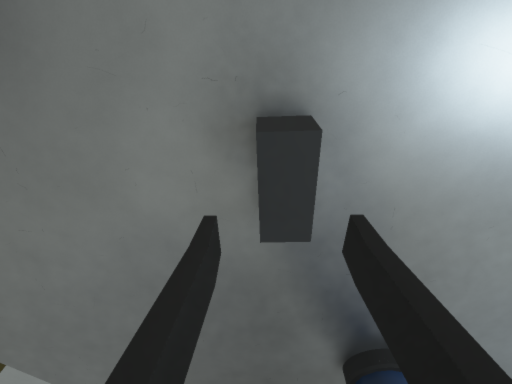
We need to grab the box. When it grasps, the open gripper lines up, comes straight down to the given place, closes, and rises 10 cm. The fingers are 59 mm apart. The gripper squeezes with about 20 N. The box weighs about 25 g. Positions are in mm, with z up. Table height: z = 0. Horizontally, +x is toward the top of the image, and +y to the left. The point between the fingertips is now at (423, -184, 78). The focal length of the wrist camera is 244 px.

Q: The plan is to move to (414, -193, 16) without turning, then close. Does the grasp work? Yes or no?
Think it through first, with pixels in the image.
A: Open fingertips: (245, 188) and (329, 187)
Their height above the table: 16 mm
Way in: clear.
The fingers overlap it by 18 mm from their tips.
Width at the pads: 35 mm
Once gripped, the pads press on it head-on.
Weight: about 25 g
Center of mass: (284, 181), 5 mm horizontally from the middle of where it's gripped
The pads can hold that.
Answer: Yes

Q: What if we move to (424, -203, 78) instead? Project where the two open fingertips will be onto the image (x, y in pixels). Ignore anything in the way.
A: (258, 235) and (385, 234)

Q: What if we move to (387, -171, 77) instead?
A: (200, 285) and (309, 285)
